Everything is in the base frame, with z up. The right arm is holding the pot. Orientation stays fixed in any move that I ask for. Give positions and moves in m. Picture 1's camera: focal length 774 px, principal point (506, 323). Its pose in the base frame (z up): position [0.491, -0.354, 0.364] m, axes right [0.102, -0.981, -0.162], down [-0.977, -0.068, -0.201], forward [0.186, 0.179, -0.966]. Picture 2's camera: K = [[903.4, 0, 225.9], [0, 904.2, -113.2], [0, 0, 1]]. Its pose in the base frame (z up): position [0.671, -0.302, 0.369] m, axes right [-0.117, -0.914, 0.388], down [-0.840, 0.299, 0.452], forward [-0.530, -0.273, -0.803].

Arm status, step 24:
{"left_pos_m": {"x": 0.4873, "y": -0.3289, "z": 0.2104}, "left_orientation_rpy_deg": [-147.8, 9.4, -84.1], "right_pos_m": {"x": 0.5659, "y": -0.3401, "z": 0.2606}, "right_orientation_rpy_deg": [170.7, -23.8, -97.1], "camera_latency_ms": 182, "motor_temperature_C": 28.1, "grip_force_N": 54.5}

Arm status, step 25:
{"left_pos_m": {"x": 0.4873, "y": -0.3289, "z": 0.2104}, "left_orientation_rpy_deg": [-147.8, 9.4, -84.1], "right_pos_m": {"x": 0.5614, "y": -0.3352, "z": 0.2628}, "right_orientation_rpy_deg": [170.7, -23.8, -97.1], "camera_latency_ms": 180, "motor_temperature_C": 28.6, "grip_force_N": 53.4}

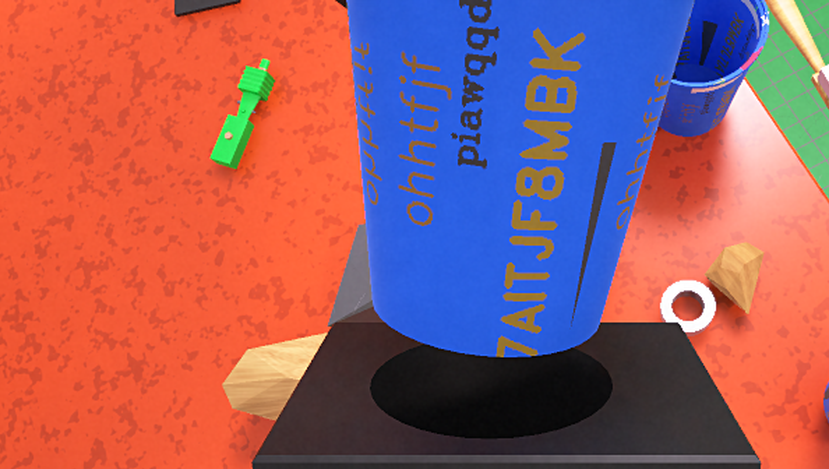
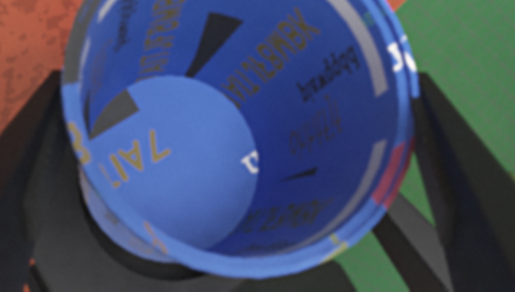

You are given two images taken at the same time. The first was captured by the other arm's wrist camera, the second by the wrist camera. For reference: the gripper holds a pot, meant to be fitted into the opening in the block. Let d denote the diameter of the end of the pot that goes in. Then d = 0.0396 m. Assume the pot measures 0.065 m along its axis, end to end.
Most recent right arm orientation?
[170.7, -23.8, -97.1]
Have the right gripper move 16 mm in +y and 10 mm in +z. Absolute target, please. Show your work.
Now at {"x": 0.5614, "y": -0.3352, "z": 0.2628}
Move by {"x": 0.0000, "y": 0.0160, "z": 0.0100}
x: 0.5614 + 0.0000 = 0.5614
y: -0.3352 + 0.0160 = -0.3192
z: 0.2628 + 0.0100 = 0.2728
So: {"x": 0.5614, "y": -0.3192, "z": 0.2728}
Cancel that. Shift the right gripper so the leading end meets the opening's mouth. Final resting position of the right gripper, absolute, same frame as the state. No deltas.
{"x": 0.5490, "y": -0.3361, "z": 0.2564}
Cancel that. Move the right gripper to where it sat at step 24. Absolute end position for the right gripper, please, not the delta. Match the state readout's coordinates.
{"x": 0.5659, "y": -0.3401, "z": 0.2606}
